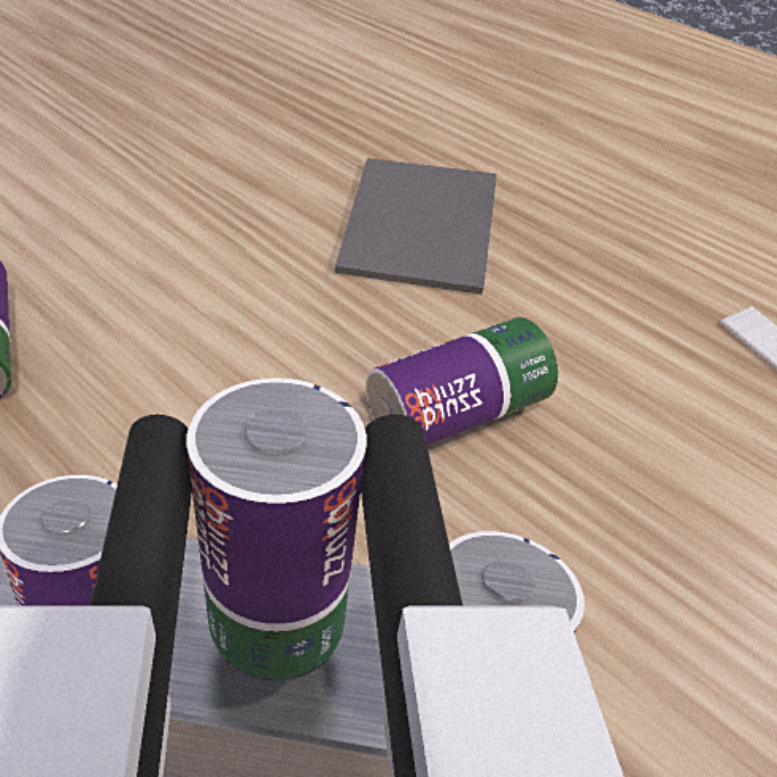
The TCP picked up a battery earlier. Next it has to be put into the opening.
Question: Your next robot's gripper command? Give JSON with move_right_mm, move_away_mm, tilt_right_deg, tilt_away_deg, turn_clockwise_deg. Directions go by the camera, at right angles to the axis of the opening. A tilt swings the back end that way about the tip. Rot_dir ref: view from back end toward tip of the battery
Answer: {"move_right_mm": -0.1, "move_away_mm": 6.3, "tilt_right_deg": 1, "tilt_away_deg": 5, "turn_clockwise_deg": 0}
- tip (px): (276,615)
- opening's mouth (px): (275,623)
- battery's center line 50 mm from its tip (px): (276,474)
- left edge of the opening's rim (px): (211,620)
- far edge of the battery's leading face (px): (278,560)
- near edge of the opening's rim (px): (273,680)
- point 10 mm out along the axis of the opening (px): (276,598)
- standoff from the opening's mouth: 11.2 mm
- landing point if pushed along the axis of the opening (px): (275,643)
